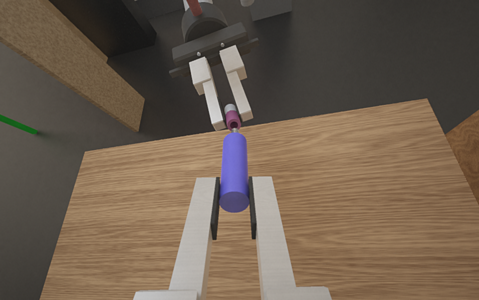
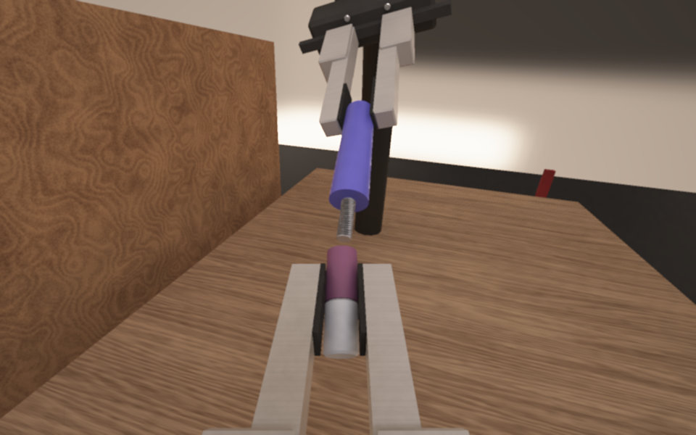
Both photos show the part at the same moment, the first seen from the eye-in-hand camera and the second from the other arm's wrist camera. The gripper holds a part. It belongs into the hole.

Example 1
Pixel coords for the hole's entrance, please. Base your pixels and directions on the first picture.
[234, 125]

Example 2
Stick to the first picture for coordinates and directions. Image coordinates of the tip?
[235, 131]

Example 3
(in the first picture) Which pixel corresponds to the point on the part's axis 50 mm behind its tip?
[234, 159]

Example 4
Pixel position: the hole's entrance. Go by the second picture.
[342, 252]

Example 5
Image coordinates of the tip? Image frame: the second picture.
[343, 239]

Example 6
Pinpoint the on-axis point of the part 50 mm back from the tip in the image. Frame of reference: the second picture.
[353, 164]

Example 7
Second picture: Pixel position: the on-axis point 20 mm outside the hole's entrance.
[342, 218]

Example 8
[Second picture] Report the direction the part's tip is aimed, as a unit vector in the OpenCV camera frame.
[-0.11, 0.85, -0.52]

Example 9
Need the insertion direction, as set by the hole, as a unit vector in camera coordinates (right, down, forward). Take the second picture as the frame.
[0.00, 0.83, -0.55]

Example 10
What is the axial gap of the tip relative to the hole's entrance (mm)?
9 mm

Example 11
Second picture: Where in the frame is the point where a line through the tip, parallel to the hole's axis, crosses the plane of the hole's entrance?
[343, 255]

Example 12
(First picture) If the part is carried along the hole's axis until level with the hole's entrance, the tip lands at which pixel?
[234, 127]

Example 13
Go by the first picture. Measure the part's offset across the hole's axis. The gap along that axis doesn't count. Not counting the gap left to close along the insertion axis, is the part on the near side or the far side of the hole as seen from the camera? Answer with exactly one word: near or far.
far

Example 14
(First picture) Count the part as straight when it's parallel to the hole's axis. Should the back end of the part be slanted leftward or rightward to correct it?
It should be slanted rightward.

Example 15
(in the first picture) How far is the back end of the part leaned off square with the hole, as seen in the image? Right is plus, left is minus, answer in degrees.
-6°

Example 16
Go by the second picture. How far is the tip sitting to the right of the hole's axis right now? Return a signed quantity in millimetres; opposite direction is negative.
1

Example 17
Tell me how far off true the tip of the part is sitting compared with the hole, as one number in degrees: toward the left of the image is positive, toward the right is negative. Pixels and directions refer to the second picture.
6°

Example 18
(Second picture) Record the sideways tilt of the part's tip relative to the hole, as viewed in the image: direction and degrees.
Left, 6°
